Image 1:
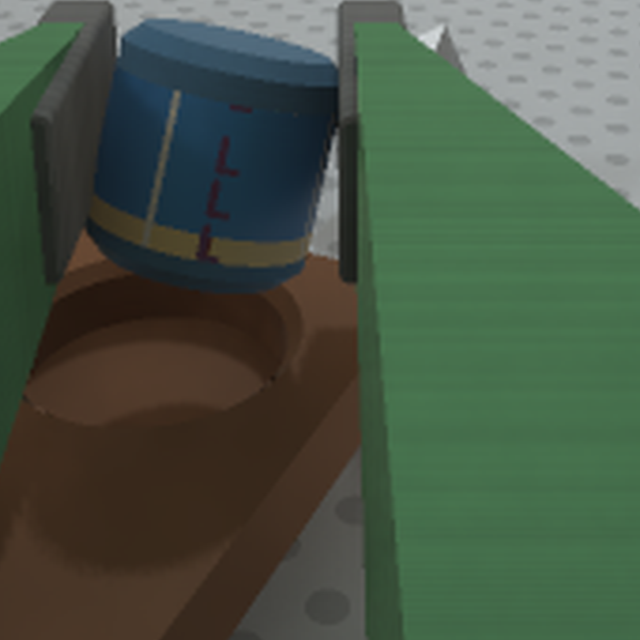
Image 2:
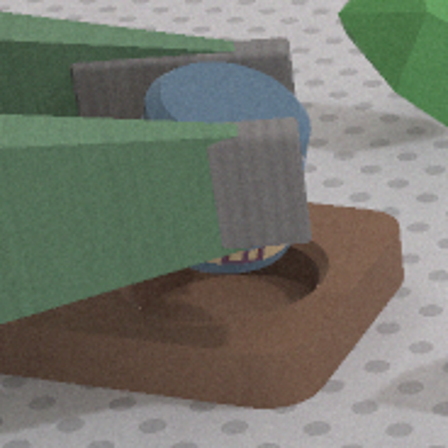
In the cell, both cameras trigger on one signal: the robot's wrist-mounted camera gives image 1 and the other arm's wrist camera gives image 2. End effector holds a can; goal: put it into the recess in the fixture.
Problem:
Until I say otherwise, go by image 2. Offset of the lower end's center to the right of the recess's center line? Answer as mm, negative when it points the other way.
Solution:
-1.0
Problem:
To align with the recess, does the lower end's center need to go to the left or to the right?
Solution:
right
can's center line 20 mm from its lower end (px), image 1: (229, 83)
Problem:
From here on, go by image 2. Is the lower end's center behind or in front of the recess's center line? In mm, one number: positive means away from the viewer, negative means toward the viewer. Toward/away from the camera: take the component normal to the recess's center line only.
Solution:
-4.9
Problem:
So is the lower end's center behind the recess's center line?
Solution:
no
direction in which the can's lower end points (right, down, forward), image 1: [-0.22, 0.97, 0.08]
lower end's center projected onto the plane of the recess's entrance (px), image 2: (220, 285)
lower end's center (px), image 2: (212, 232)
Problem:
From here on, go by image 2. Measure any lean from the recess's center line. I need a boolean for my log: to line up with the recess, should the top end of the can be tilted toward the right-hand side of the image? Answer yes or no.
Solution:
no
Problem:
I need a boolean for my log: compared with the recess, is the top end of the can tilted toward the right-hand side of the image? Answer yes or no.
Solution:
yes
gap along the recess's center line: 9.5 mm
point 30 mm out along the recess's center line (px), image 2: (197, 98)
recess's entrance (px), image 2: (224, 271)
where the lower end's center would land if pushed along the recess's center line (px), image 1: (194, 332)
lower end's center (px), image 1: (191, 258)
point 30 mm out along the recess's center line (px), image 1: (137, 85)
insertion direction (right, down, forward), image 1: [0.00, 0.94, 0.33]
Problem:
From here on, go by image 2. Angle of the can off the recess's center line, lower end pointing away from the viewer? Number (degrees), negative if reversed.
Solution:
13.9
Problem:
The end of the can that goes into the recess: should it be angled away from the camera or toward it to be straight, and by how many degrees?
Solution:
Toward the camera, 13.9°
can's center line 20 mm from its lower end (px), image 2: (226, 129)
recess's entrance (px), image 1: (151, 329)
